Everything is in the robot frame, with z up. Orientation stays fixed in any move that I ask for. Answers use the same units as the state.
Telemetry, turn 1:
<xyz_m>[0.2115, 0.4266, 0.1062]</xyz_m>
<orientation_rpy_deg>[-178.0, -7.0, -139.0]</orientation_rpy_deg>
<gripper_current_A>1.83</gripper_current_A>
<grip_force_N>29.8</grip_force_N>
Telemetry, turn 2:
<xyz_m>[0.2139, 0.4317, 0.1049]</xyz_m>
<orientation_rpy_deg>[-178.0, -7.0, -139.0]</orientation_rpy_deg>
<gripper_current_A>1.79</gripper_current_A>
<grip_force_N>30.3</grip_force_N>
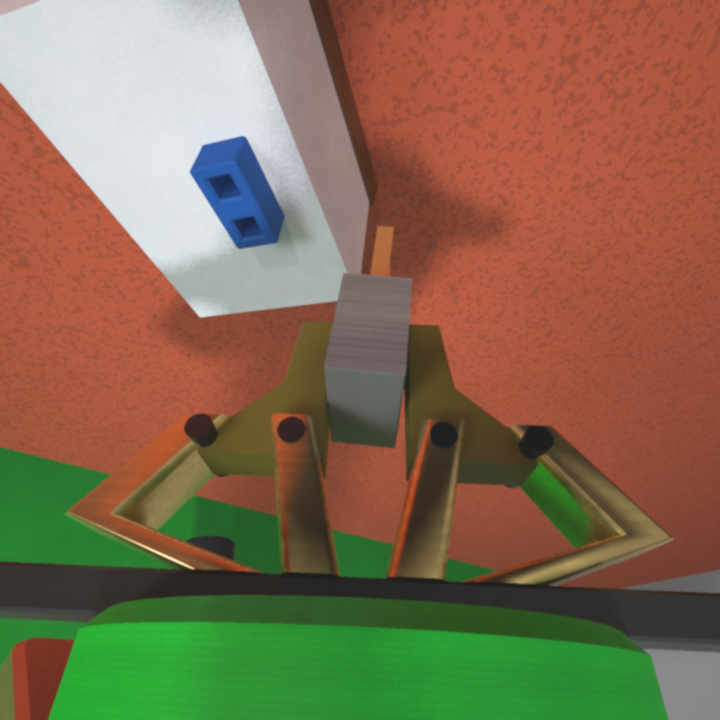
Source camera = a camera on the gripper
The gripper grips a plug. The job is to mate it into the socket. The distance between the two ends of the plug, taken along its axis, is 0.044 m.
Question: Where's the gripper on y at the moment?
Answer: 0.4317 m

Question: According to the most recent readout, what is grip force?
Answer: 30.3 N

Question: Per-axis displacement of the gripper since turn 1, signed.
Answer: [0.0024, 0.0051, -0.0013]

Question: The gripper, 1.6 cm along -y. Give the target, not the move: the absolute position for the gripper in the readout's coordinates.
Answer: [0.2139, 0.4157, 0.1049]
